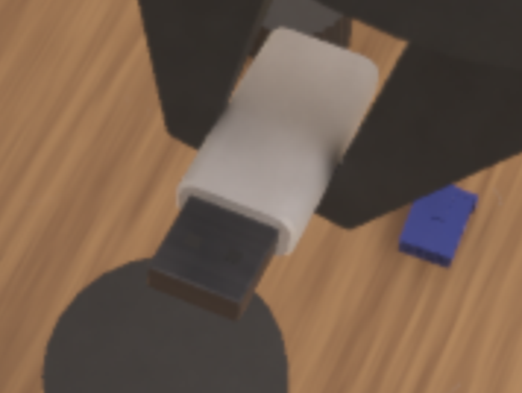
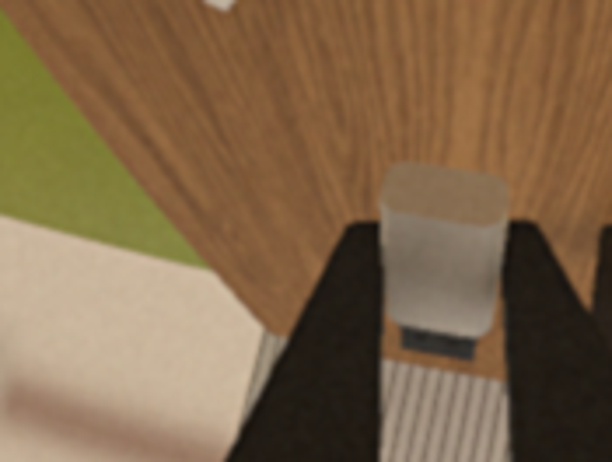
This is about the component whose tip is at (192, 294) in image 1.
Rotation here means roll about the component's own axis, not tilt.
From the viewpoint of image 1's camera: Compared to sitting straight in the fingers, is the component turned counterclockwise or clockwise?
counterclockwise

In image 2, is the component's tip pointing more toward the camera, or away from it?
away

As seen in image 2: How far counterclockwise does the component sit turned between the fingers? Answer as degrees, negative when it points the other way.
-12

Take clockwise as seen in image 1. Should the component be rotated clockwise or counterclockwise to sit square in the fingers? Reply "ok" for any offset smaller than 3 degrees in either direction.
clockwise
